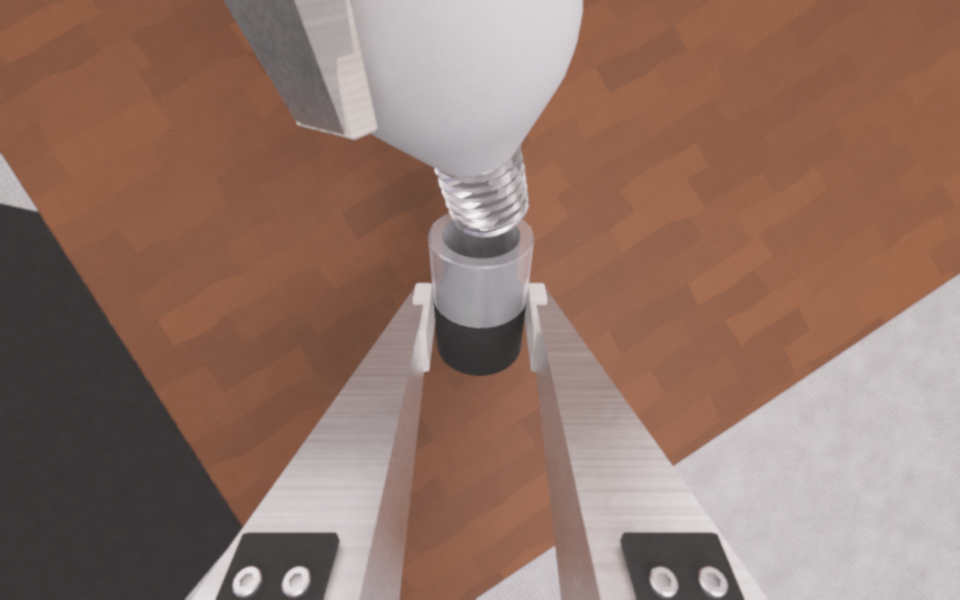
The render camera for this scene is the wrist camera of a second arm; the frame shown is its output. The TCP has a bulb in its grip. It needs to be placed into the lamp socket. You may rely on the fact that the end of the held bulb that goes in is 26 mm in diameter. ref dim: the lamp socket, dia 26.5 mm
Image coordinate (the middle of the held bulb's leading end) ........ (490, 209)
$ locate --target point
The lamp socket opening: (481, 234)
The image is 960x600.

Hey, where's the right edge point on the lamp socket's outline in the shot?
(520, 235)
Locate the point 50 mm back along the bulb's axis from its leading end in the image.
(453, 59)
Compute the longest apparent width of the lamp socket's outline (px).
78 px
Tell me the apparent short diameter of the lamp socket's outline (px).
45 px
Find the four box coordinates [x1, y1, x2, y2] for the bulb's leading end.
[455, 183, 526, 236]
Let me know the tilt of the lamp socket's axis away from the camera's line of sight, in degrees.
55.1°
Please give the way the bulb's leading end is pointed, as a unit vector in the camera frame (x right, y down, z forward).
[0.19, 0.54, 0.82]
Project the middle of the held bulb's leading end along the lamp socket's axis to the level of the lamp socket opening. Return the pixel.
(489, 231)
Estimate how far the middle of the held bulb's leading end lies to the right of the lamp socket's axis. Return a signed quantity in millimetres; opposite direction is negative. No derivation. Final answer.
2.7
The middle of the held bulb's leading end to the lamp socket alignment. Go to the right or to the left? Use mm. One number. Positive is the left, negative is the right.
2.7
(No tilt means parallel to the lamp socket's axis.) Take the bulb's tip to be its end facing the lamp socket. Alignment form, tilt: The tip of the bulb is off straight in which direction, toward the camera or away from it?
The tip is off straight by 13.7° away from the camera.
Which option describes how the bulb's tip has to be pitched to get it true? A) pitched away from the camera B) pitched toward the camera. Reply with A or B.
B
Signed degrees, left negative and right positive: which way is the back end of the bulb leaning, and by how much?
-11.6°
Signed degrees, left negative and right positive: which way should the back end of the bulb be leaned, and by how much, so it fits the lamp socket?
+11.6°
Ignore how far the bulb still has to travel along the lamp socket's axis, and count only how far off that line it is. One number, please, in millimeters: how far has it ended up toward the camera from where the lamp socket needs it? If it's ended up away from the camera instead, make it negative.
-1.9 mm
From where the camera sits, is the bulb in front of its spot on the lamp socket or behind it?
behind
